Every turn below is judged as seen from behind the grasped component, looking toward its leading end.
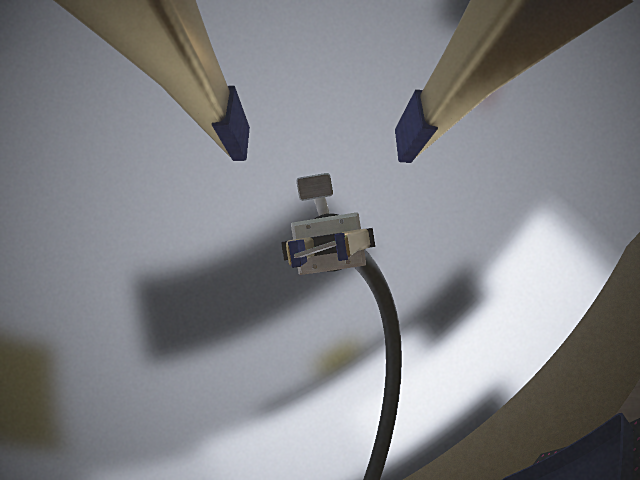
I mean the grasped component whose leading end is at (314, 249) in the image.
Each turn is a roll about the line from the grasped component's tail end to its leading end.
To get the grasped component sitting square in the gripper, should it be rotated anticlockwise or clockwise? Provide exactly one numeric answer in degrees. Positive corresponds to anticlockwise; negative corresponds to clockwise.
+10
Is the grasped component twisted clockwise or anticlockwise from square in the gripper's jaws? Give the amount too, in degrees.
clockwise, 10°
